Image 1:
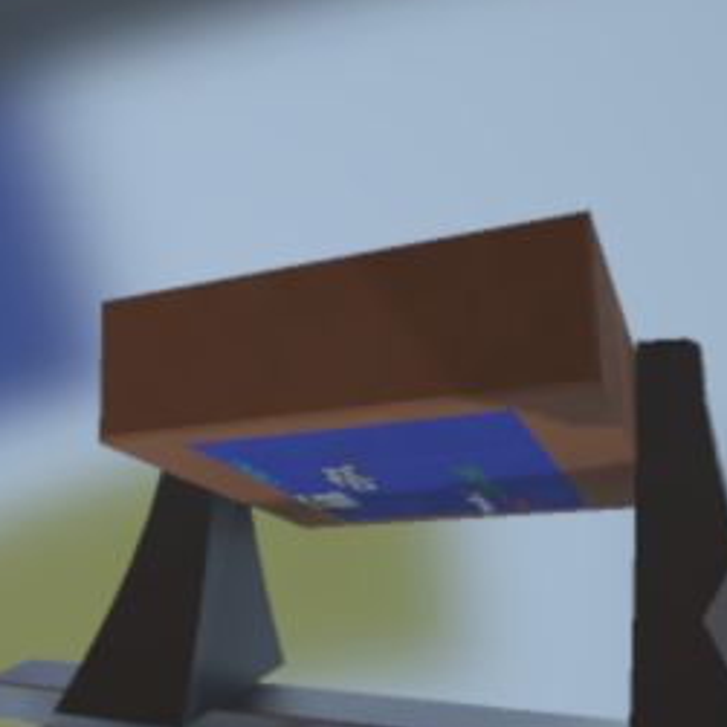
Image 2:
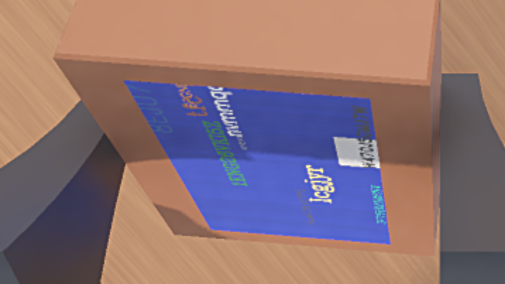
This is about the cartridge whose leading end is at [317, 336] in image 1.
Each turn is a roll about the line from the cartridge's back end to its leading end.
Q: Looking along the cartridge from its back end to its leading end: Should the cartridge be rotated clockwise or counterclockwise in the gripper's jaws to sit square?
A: counterclockwise

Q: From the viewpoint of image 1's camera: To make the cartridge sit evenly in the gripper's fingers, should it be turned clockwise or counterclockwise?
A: clockwise

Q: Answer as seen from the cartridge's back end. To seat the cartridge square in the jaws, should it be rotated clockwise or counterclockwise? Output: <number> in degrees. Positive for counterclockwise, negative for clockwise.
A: 4.8

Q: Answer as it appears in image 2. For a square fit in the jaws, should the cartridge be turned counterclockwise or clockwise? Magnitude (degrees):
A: counterclockwise, 4.8°
